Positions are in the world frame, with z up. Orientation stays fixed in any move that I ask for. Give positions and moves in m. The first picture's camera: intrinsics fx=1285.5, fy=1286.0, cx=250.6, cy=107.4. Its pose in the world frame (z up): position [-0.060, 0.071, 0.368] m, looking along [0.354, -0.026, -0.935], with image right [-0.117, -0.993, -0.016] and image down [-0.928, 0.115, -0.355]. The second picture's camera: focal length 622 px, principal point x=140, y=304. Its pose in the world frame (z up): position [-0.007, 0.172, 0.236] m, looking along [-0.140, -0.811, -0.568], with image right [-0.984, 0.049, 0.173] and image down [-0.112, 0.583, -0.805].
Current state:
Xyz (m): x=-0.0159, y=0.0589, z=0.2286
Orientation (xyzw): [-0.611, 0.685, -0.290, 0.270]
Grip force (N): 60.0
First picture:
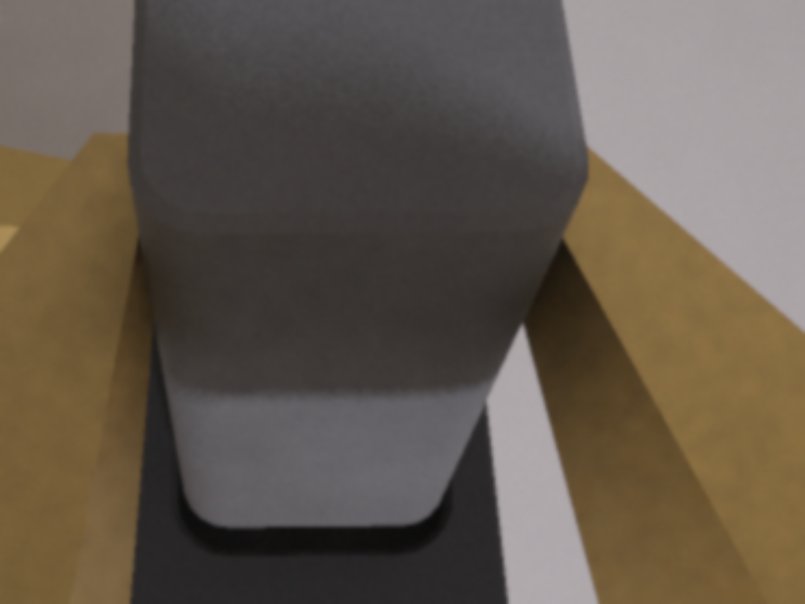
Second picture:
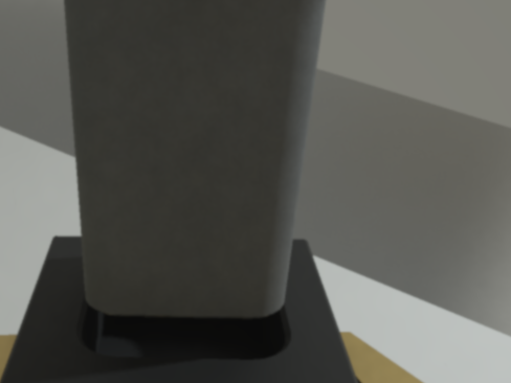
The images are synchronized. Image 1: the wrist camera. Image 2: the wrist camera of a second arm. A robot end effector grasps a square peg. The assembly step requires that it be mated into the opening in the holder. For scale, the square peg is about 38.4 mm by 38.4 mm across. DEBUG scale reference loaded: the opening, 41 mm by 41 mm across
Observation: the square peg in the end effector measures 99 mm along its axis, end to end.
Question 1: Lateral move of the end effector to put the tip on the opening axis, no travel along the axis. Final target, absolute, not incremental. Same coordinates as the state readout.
x=-0.0159, y=0.0589, z=0.2286
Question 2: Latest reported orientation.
[-0.611, 0.685, -0.290, 0.270]
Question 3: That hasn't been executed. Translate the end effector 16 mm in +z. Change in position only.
x=0.0000, y=0.0000, z=0.0160
